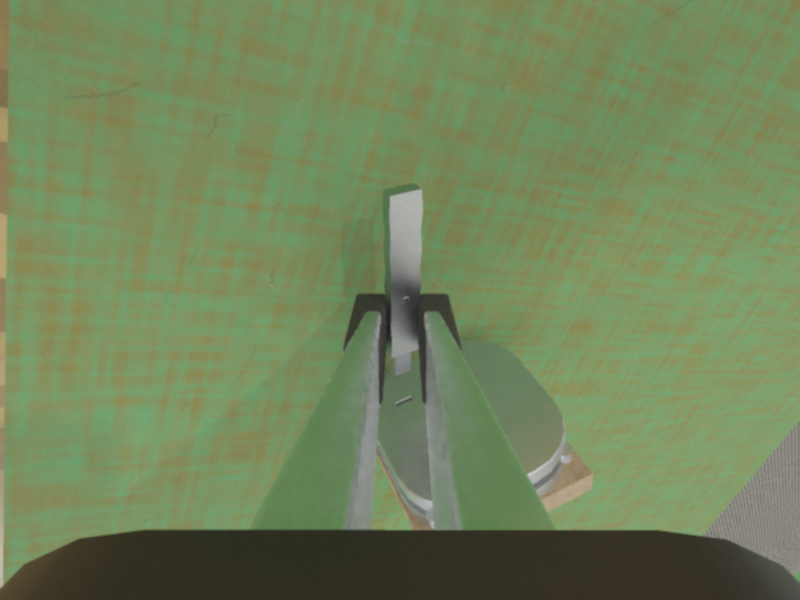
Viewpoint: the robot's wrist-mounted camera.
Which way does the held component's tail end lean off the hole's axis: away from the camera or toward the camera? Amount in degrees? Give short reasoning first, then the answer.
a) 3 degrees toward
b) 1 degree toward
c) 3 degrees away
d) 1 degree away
If it were straight, the held component would be seen about 43° from end-on
It's seen about 46° from end-on
Its tail end leans 46 - 43 = 3° away from the camera, so its tip points toward the camera
=> c

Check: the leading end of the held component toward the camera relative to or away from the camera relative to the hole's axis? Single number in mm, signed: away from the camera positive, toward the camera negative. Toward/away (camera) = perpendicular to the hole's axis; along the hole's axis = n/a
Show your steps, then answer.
Tip at (402, 372), hole at (404, 401)
Gap along the axis ≈ 15.4 mm
Pushed straight in, it lands at (410, 403)
Its miss has a component of 3.8 px toward the camera
Scale that way ≈ 2.39 px/mm
Offset = 3.8 / 2.39 = 1.6 mm
=> -1.6

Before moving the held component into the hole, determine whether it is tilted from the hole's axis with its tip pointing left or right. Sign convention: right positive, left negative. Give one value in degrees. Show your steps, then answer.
Tip at (402, 372)
50 mm back along its center line: (402, 232)
If it were straight, that would be at (370, 241)
The difference has a component of 33.6 px right
At about 3.91 px/mm, that's 33.6 / 3.91 = 8.6 mm
Its tail end leans asin(8.6 / 50) = 10° that way, so its tip points left
=> -10

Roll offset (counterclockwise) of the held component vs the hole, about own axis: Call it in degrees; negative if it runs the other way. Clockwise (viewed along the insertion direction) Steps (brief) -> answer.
Across its tip, its midline runs from (395, 374) to (409, 369)
Matched to the hole, that would run from (395, 374) to (410, 370)
So it's rolled about 2° counterclockwise
=> +2

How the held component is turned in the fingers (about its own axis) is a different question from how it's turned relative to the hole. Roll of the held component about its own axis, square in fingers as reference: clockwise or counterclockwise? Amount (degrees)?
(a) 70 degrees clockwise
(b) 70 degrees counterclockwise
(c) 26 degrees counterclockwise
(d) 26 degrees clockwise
c

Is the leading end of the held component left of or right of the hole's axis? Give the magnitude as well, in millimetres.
1.7 mm right

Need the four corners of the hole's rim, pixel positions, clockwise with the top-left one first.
(395, 403), (410, 396), (412, 399), (397, 406)

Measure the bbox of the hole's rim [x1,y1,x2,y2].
[395, 396, 412, 406]

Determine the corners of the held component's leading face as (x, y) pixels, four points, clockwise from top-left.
(394, 373), (409, 368), (410, 370), (395, 375)

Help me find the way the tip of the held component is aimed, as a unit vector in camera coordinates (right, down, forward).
[0.00, 0.79, 0.61]
